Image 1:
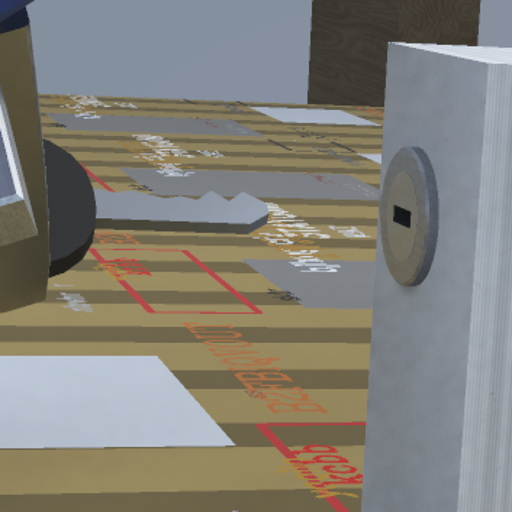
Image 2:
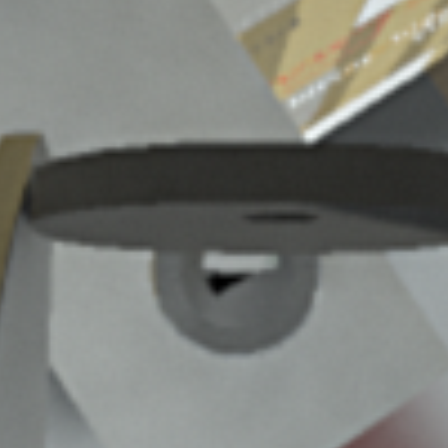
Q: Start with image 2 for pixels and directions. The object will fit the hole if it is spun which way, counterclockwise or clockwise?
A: counterclockwise
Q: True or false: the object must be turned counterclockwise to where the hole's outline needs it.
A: True
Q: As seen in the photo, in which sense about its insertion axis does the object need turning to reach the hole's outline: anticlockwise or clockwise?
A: anticlockwise
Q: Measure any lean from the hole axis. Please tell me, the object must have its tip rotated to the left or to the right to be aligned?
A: To the right.
